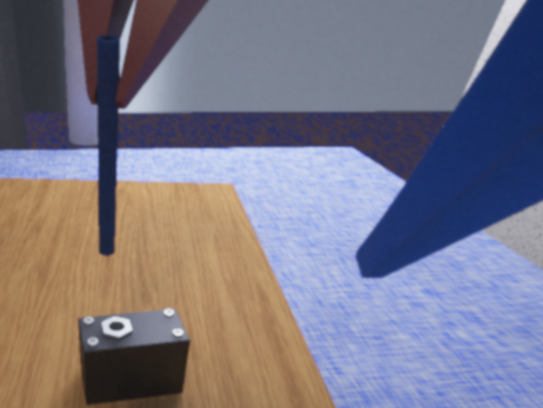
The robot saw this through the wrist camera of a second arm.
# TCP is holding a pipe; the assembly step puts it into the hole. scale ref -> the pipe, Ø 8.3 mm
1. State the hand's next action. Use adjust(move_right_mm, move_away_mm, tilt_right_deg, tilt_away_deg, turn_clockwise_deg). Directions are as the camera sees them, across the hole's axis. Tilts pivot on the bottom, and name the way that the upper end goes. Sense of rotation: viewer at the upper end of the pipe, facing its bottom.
adjust(5.3, -14.0, -1, 9, 0)
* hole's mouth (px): (116, 326)
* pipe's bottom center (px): (106, 250)
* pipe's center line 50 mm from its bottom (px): (107, 153)
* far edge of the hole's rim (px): (116, 320)
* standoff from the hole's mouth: 36.8 mm
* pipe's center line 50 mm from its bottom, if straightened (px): (106, 146)
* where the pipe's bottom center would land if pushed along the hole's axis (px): (107, 310)
